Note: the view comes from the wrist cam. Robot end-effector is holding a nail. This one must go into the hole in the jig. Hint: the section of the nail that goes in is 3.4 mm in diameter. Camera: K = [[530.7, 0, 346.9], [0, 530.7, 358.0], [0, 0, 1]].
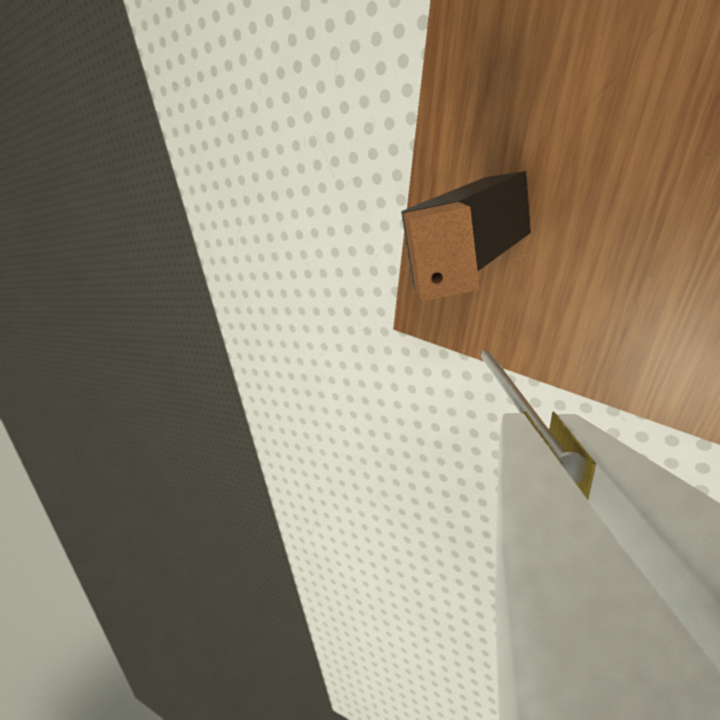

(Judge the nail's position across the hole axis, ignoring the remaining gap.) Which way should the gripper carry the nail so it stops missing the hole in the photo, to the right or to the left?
It should carry it to the left.
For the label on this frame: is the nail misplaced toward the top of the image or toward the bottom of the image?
Bottom
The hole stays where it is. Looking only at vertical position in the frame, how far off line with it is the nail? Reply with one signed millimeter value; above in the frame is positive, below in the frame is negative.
-5 mm
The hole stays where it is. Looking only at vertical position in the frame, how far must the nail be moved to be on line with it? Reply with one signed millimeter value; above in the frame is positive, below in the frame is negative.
+5 mm
